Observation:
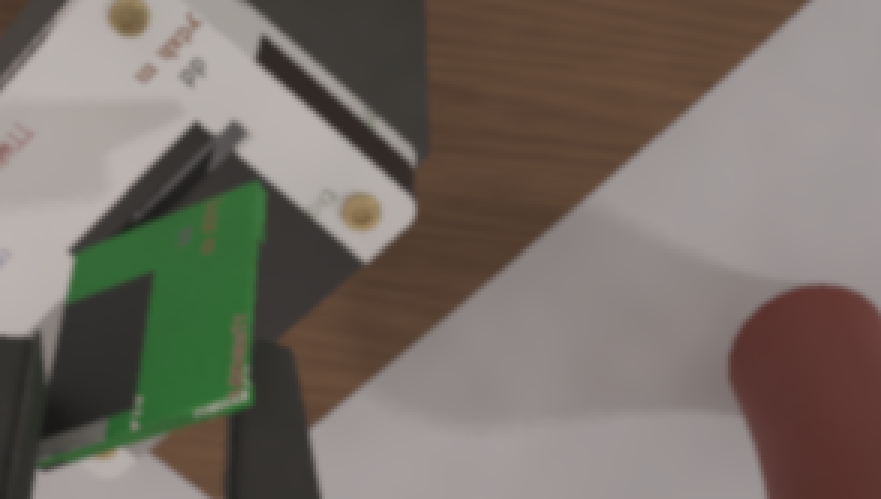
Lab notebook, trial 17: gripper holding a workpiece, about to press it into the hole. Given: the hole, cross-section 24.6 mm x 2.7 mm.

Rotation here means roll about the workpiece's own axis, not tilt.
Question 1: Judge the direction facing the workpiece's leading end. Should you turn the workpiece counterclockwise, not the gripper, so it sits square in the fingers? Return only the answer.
Yes
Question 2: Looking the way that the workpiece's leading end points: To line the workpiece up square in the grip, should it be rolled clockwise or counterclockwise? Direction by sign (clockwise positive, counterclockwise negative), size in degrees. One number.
+30
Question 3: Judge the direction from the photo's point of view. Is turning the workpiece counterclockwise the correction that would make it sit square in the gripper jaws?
No
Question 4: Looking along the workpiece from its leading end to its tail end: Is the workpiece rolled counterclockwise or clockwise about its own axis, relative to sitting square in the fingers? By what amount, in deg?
30° clockwise
